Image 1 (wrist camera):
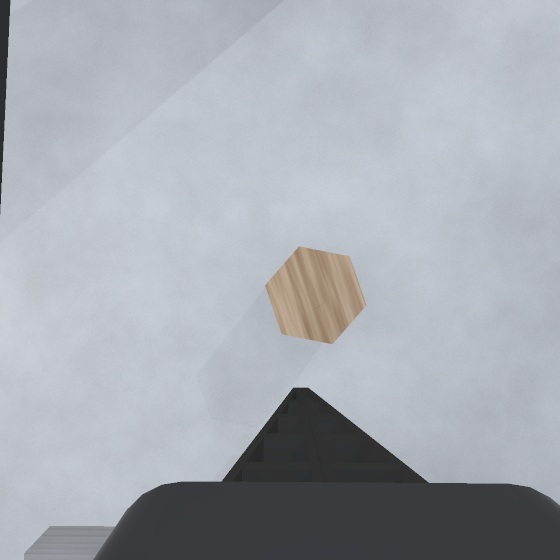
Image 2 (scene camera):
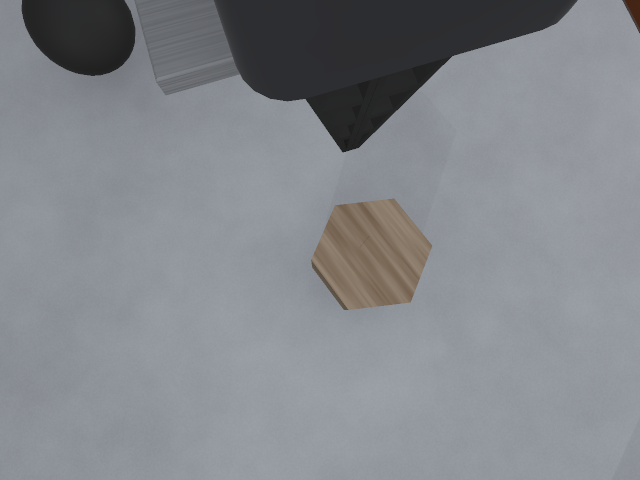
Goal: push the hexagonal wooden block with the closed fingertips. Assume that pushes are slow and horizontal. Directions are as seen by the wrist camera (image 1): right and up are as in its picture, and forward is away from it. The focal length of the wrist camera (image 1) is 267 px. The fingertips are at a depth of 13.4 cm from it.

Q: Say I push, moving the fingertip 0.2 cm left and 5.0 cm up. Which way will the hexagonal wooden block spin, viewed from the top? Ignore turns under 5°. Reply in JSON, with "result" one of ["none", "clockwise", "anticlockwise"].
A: {"result": "clockwise"}

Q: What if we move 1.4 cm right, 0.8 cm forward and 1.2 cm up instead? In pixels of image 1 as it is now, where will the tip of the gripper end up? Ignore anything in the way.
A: [325, 362]

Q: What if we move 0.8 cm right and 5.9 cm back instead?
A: [344, 480]
